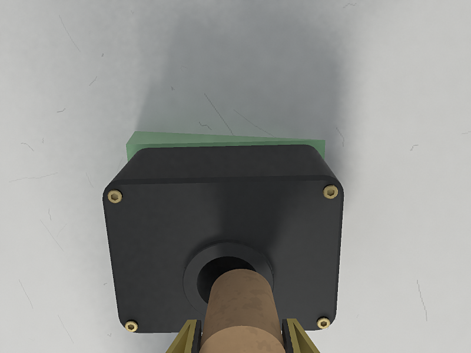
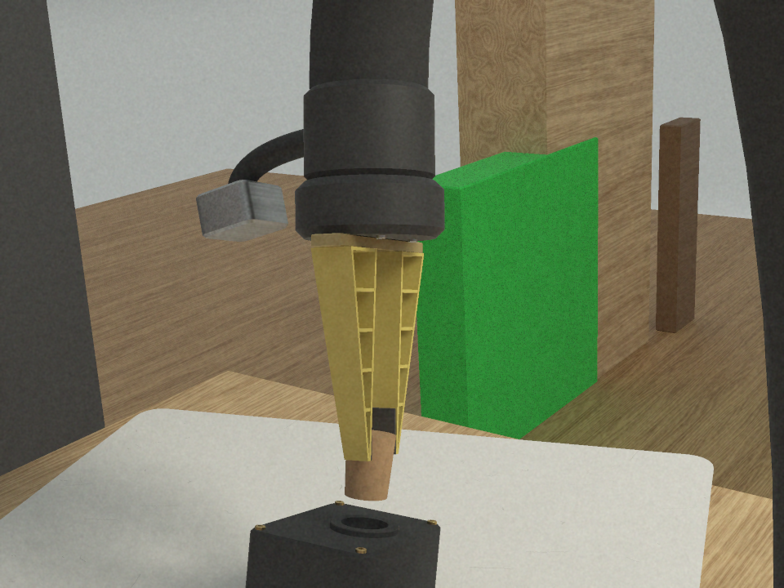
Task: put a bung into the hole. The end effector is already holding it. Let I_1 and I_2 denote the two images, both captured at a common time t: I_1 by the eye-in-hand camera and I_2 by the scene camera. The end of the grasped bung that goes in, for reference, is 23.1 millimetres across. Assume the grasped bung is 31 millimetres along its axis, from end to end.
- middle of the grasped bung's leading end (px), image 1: (241, 295)
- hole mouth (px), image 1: (228, 284)
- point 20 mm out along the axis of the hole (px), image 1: (226, 318)
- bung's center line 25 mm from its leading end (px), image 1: (242, 347)
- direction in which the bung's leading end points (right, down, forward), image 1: [0.01, -0.33, 0.95]
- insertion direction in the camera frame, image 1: [0.01, -0.33, 0.95]
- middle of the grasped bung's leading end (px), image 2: (365, 496)
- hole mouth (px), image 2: (364, 523)
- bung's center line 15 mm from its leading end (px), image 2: (368, 466)
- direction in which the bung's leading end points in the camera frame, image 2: [-0.09, 1.00, 0.03]
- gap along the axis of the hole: 12 mm
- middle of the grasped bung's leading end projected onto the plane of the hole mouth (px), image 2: (363, 520)
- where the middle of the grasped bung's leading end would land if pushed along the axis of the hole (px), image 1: (240, 276)
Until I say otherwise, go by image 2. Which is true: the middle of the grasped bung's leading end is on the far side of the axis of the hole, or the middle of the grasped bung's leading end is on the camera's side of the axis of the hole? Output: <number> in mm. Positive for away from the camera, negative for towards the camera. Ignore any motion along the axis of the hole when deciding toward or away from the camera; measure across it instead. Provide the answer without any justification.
+6
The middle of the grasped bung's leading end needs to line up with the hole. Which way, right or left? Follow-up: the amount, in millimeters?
right, 1 mm
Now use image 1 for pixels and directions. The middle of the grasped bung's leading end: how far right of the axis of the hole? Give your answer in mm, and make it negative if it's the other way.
+5
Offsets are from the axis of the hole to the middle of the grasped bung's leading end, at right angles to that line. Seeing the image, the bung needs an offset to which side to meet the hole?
The left
